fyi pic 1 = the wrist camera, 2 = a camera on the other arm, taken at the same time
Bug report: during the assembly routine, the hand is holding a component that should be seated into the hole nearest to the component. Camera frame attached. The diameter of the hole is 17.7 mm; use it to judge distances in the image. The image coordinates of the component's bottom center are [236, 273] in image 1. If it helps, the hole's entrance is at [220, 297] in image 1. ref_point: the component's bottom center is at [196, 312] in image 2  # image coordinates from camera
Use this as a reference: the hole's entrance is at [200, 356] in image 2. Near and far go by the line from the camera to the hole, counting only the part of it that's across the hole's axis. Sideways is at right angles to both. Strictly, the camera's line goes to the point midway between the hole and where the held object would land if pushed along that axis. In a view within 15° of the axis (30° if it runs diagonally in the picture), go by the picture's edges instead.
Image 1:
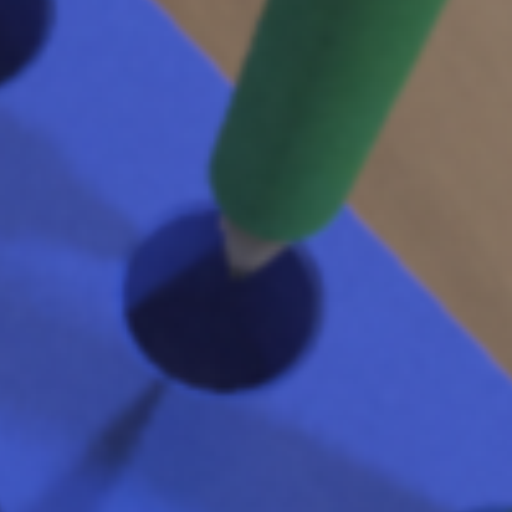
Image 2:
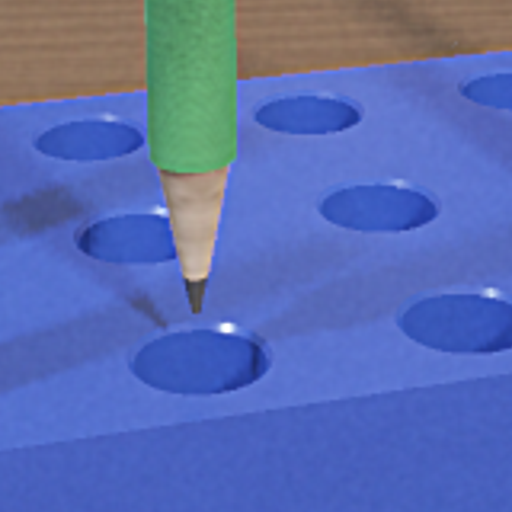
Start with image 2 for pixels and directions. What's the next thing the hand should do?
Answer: It's lined up and straight, so push it straight in.
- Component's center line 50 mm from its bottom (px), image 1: [343, 23]
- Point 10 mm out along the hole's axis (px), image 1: [237, 257]
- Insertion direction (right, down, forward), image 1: [-0.09, 0.40, 0.91]
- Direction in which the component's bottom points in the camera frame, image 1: [-0.08, 0.39, 0.92]
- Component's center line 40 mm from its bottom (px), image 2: [190, 24]
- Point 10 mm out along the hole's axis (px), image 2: [199, 288]
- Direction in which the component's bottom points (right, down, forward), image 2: [0.01, 0.96, 0.27]
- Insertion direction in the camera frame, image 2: [0.00, 0.96, 0.28]
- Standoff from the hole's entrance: 7 mm
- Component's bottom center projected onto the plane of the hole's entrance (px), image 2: [196, 358]
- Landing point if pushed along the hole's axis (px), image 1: [225, 300]

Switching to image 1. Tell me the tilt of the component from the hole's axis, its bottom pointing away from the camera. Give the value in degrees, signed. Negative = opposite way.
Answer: 1
